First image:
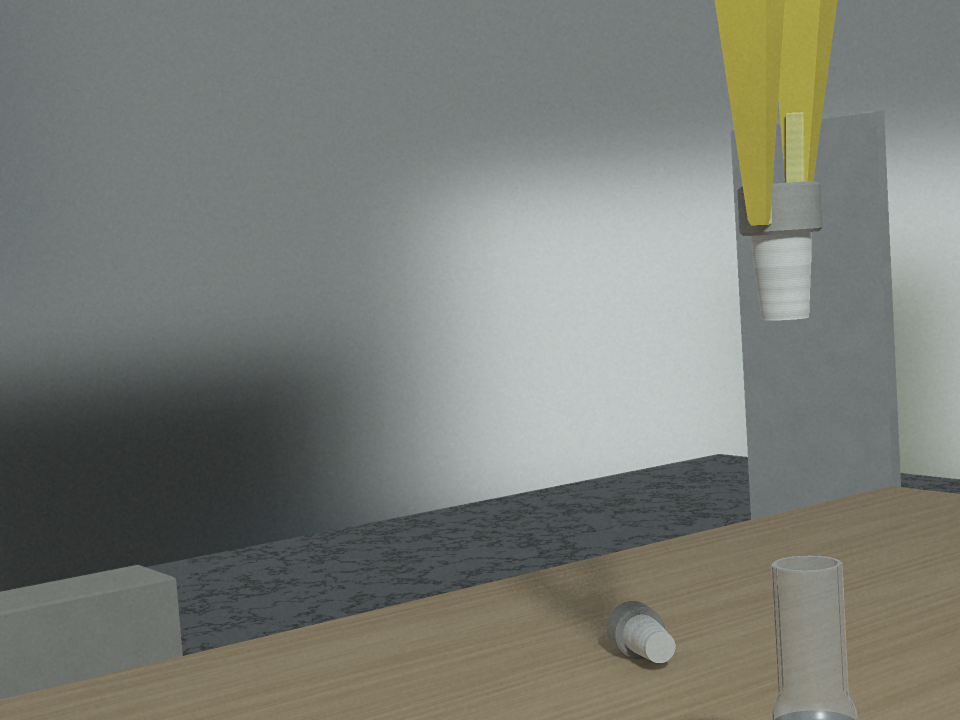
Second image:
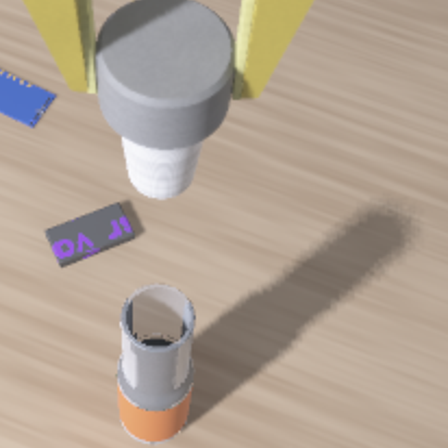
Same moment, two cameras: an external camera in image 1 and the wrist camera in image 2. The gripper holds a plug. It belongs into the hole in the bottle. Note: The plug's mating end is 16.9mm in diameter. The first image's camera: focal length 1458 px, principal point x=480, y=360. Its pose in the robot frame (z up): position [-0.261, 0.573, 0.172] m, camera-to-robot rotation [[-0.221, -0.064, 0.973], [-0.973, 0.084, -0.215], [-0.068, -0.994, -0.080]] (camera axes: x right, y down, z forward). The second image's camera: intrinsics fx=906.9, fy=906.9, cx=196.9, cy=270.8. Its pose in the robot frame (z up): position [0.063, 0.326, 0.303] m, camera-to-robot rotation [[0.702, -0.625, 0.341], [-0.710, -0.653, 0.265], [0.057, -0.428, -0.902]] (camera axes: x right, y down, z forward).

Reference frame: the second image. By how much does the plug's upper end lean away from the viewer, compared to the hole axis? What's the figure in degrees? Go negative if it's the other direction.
0
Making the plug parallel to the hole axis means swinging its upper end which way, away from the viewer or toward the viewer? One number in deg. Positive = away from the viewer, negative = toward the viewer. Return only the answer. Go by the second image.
0
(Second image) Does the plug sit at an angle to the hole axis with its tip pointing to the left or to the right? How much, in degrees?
0°
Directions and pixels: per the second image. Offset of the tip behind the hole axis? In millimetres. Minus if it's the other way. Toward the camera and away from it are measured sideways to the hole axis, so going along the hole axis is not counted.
+2.5
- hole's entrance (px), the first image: x=806, y=563
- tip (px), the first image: x=785, y=318
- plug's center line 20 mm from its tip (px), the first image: x=781, y=249
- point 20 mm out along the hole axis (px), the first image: x=803, y=496
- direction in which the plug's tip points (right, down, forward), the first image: [0.07, 0.99, 0.08]
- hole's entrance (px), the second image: x=158, y=316
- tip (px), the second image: x=161, y=169
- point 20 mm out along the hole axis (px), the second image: x=159, y=286
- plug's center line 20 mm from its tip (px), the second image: x=163, y=112
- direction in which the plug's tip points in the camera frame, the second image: [-0.06, 0.43, 0.90]
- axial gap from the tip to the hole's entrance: 72.5 mm
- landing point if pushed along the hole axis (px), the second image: x=155, y=308
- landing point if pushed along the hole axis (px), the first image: x=797, y=563
